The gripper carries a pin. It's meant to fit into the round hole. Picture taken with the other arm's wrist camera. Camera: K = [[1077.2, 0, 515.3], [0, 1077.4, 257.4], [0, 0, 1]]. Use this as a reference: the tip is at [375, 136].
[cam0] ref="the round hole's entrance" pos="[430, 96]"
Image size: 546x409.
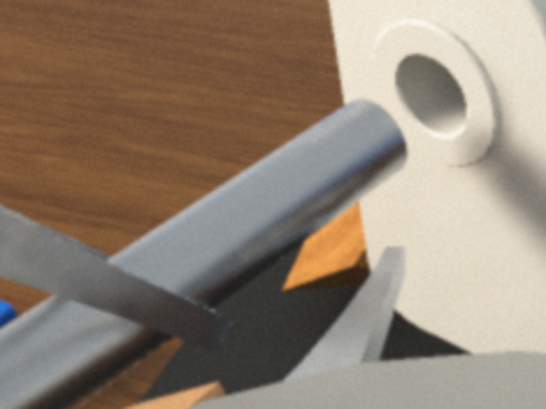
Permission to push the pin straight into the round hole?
Yes. It's lined up and straight, so slide it straight in.
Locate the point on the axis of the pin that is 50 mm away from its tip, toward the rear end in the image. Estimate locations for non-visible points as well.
[91, 333]
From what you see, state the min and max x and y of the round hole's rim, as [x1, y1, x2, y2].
[397, 56, 465, 135]
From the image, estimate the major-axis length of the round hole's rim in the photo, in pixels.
88 px
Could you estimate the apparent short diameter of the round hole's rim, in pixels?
56 px
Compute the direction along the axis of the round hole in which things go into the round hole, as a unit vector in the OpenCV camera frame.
[0.58, -0.53, 0.62]
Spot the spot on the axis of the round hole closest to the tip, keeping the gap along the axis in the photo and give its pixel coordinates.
[375, 135]
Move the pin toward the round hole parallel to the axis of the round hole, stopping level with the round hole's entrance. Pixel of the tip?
[430, 98]
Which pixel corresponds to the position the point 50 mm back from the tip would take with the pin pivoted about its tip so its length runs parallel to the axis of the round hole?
[92, 333]
